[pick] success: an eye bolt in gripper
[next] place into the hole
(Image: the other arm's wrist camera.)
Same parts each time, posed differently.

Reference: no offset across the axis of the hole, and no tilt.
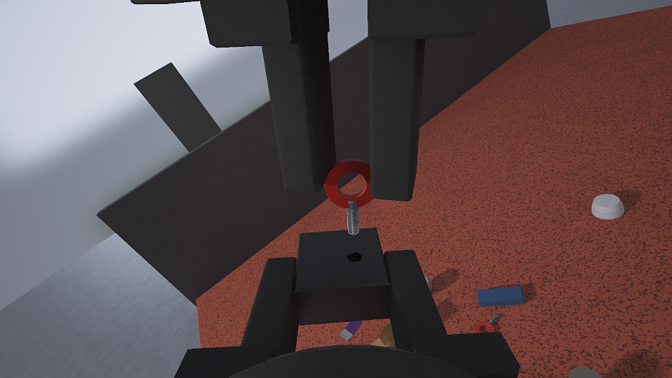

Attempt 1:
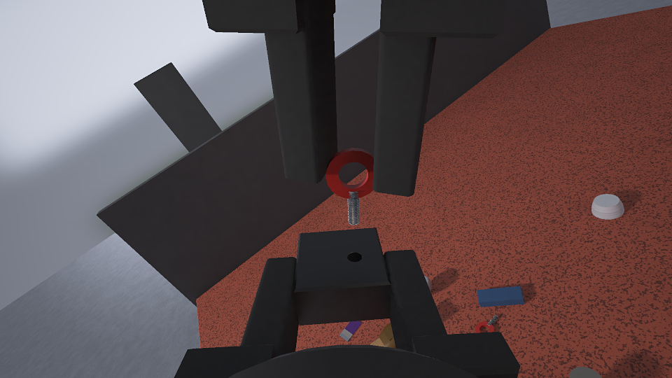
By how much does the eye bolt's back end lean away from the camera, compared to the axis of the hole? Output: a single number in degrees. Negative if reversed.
-2
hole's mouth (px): [354, 256]
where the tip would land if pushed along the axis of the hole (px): [355, 254]
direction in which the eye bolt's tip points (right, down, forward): [0.05, 0.86, 0.51]

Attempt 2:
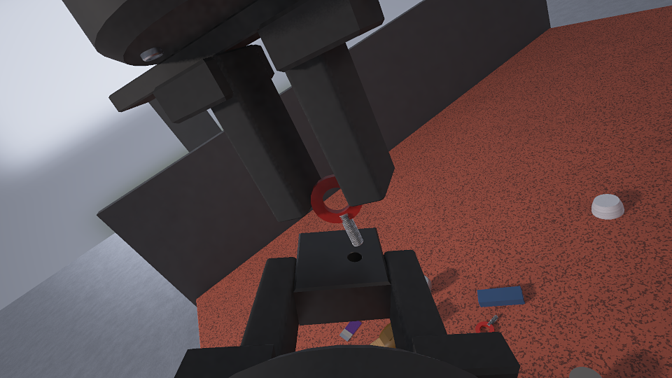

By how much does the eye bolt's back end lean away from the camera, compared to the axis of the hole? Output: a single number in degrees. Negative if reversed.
5
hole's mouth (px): [354, 256]
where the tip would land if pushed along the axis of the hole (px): [358, 257]
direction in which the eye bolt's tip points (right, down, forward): [0.41, 0.84, 0.37]

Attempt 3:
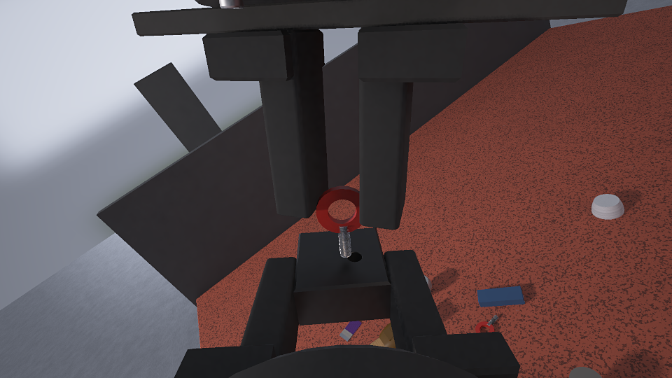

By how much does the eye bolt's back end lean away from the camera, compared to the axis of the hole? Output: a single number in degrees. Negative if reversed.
0
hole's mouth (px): [354, 256]
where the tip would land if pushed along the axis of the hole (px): [346, 259]
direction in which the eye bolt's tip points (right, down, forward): [0.08, 0.87, 0.48]

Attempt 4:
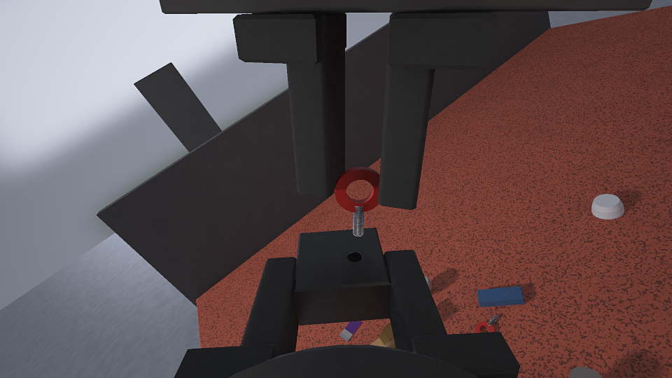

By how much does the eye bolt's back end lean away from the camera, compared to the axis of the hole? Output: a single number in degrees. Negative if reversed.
-1
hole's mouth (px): [354, 256]
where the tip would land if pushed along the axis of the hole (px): [358, 245]
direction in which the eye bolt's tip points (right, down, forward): [0.01, 0.86, 0.51]

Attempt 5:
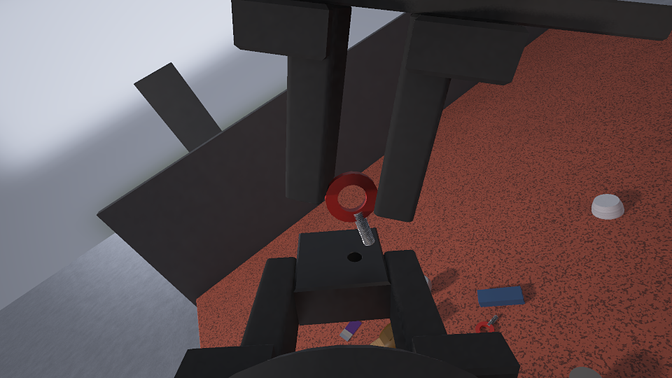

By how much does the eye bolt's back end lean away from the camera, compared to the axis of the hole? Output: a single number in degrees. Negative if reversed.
3
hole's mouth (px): [354, 256]
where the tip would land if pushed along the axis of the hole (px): [369, 259]
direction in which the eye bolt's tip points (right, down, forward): [0.35, 0.84, 0.40]

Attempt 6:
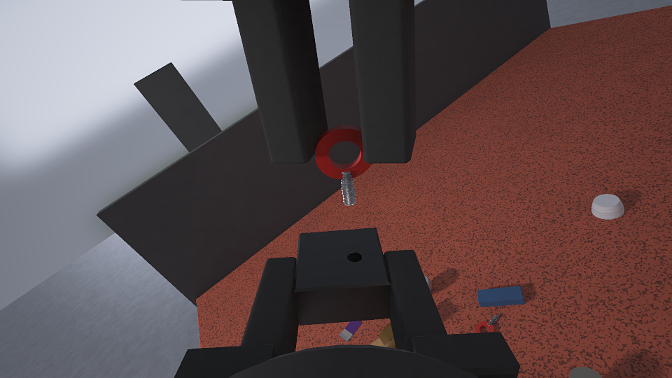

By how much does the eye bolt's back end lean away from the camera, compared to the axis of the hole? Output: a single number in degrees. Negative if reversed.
-10
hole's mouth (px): [354, 256]
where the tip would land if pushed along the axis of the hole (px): [352, 258]
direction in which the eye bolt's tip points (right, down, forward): [0.11, 0.77, 0.62]

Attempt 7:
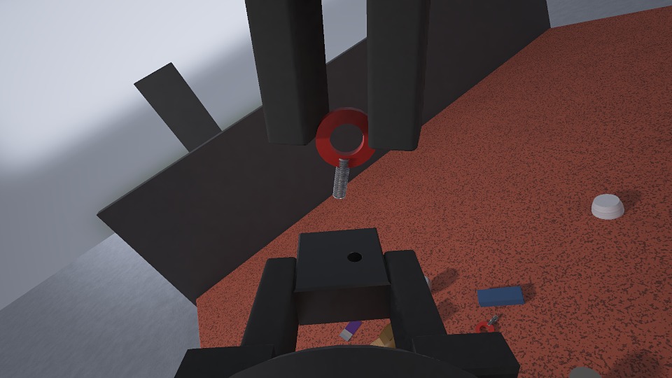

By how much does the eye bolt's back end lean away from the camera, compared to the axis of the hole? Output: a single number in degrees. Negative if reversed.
-2
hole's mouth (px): [354, 256]
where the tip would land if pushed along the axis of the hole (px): [344, 267]
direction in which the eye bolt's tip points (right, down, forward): [-0.10, 0.85, 0.52]
